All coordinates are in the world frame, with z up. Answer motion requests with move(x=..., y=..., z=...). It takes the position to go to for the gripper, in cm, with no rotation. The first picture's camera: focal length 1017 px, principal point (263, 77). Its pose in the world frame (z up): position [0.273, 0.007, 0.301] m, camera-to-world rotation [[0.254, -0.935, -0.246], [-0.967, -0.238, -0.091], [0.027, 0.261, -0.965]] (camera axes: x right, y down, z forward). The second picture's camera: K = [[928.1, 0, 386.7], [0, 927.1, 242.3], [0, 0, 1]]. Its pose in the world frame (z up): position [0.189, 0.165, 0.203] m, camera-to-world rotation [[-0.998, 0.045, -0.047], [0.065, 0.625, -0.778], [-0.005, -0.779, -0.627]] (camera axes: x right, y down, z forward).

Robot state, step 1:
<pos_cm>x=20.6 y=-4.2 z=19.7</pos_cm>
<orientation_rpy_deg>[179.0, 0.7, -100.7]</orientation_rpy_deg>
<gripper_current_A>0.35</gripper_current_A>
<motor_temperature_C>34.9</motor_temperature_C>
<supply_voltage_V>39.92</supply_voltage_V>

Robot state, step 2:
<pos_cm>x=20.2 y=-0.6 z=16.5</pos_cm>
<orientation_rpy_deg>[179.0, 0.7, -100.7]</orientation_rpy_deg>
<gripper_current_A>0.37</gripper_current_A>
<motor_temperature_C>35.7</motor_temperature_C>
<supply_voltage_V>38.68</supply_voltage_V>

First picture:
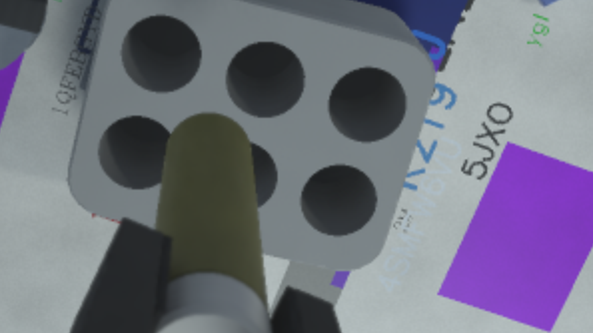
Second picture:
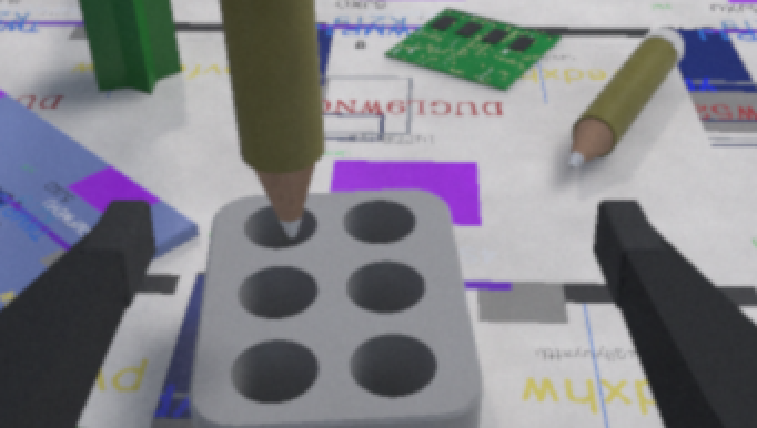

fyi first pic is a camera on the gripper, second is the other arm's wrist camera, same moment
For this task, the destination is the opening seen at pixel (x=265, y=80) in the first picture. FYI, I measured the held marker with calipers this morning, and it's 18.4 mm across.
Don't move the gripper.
move(x=20.2, y=-0.6, z=16.5)
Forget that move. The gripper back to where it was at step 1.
move(x=20.6, y=-4.2, z=19.7)
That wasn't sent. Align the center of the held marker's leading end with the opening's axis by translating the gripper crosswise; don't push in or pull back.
move(x=20.8, y=-1.9, z=16.5)
